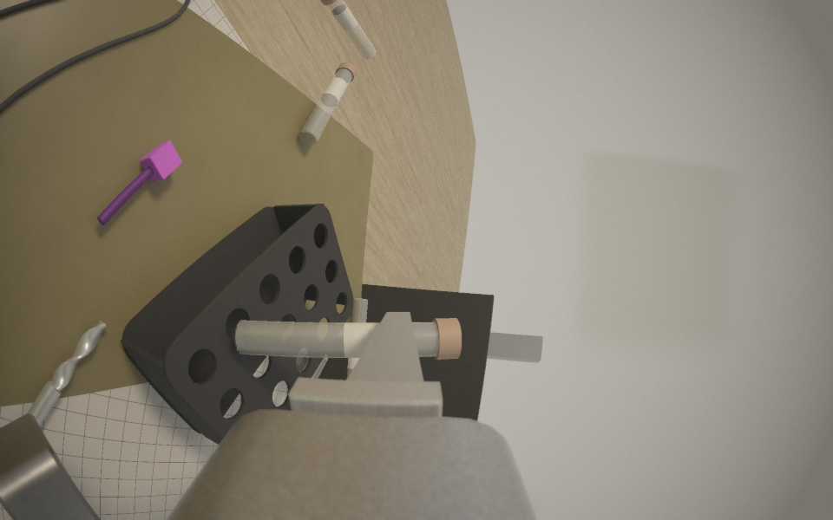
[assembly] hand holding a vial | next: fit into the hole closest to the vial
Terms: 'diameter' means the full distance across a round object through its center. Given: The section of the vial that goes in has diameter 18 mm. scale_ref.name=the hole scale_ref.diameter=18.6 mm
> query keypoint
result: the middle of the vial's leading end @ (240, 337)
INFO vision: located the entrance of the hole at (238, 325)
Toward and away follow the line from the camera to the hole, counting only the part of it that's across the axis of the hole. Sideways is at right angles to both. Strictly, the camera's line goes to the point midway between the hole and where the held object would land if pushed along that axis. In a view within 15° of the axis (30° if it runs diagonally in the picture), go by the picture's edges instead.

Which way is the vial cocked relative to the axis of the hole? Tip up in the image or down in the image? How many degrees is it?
11° down
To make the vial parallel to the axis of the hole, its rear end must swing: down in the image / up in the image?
Down
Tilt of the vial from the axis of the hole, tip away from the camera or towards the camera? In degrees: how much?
23° towards
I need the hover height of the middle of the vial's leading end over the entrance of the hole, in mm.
3.7
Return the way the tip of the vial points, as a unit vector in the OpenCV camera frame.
[-0.99, -0.01, -0.13]
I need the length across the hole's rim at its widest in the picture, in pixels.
34
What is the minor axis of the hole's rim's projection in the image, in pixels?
24
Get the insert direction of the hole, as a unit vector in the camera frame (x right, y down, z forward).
[-0.95, -0.06, 0.31]
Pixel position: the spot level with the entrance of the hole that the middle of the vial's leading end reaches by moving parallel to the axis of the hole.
(235, 335)
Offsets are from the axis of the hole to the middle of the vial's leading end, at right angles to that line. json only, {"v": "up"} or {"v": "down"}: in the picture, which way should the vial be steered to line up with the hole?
{"v": "up"}
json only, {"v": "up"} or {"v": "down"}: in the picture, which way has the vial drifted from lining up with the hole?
{"v": "down"}
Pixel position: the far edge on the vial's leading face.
(245, 339)
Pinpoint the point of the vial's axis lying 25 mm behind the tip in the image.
(284, 339)
